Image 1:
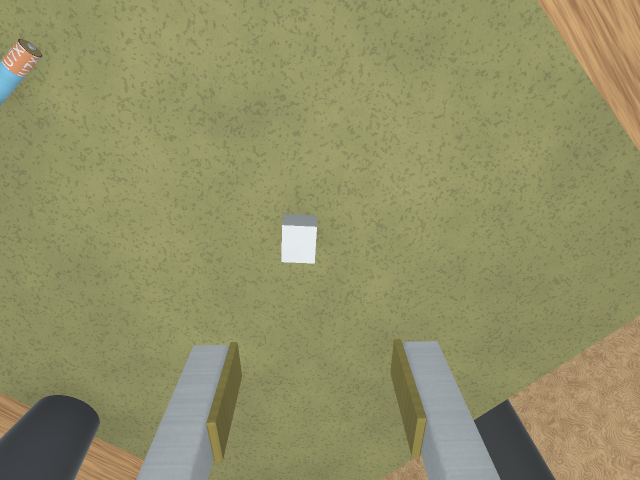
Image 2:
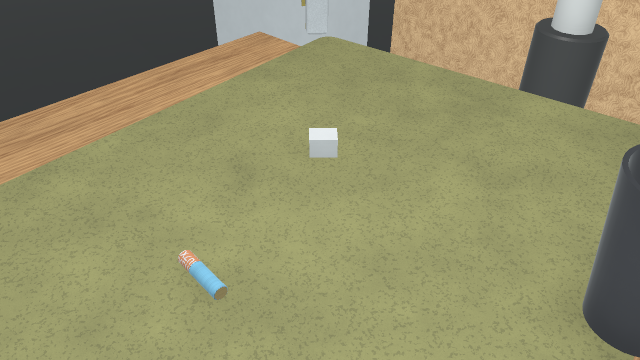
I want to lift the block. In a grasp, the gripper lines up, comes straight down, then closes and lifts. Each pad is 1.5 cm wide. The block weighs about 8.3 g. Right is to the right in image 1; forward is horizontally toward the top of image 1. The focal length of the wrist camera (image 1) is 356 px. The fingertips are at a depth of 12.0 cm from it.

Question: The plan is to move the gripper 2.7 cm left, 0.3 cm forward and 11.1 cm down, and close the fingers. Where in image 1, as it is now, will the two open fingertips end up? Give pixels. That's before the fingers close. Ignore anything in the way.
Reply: (227, 221) and (311, 220)

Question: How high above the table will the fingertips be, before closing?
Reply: 0.8 cm

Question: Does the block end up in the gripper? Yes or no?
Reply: No
